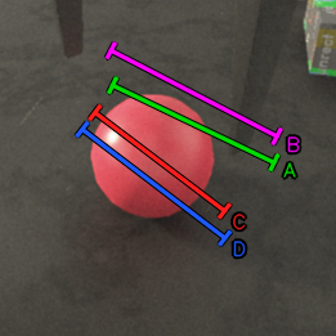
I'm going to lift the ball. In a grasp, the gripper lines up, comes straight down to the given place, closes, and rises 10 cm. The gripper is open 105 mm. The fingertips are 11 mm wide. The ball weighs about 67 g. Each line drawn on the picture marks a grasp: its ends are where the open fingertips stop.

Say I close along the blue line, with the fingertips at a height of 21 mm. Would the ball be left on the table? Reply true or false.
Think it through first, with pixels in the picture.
Open fingertips: (82, 129) and (225, 238)
Way in: clear.
The fingers overlap it by 39 mm from their tips.
Width at the pads: 59 mm
Once gripped, the pads press on it about 10° from head-on.
Weight: about 67 g
Center of mass: (152, 155), 7 mm horizontally from the middle of where it's gripped
The pads can hold that.
Answer: false
